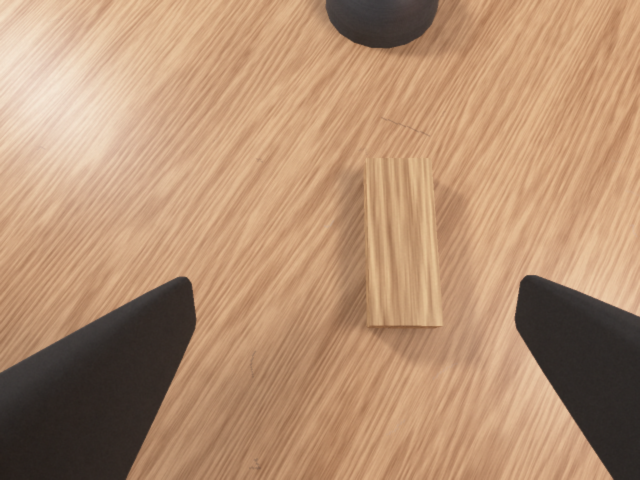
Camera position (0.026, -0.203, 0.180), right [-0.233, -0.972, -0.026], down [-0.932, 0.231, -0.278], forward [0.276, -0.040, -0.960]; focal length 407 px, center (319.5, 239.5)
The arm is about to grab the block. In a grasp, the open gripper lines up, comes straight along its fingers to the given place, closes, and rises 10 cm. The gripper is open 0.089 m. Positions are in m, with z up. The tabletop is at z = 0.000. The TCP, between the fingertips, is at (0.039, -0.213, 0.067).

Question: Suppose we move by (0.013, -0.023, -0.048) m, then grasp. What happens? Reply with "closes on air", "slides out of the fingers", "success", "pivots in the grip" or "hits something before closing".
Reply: closes on air

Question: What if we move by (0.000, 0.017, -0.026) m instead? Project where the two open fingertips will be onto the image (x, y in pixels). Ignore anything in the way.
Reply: (170, 323) and (435, 322)

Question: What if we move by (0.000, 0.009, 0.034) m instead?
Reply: (90, 290) and (548, 288)

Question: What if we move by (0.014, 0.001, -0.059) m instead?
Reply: (231, 289) and (440, 288)

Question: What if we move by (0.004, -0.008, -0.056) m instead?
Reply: (255, 305) and (472, 304)
